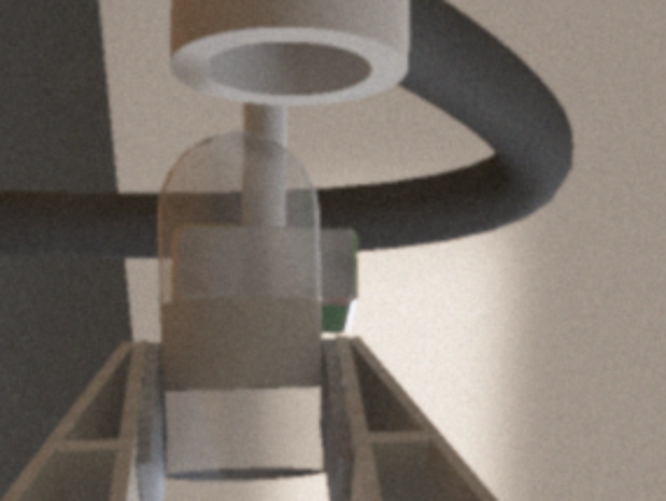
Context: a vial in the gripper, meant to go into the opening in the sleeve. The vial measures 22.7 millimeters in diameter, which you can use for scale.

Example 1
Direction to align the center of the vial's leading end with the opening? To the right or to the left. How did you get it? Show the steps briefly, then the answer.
Tip at (236, 135), opening at (288, 70)
Gap along the axis ≈ 9.3 mm
Pushed straight in, it lands at (237, 70)
Its miss has a component of 50.8 px to the left
Scale that way ≈ 7.07 px/mm
Offset = 50.8 / 7.07 = 7.2 mm
So: Right

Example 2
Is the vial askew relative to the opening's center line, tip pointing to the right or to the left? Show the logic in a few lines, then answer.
Tip at (236, 135)
30 mm back along its center line: (241, 347)
If it were straight, that would be at (232, 347)
The difference has a component of 8.9 px to the right
At about 7.08 px/mm, that's 8.9 / 7.08 = 1.3 mm
Its rear end leans asin(1.3 / 30) = 2° that way, so its tip points to the left
So: Left

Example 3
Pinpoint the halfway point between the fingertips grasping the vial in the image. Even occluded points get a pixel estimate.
(242, 384)

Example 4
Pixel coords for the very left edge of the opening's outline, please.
(204, 69)

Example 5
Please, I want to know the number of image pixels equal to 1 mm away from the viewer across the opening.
2.3

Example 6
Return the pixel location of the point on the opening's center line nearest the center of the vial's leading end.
(287, 136)

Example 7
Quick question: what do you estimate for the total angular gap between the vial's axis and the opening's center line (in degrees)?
2°
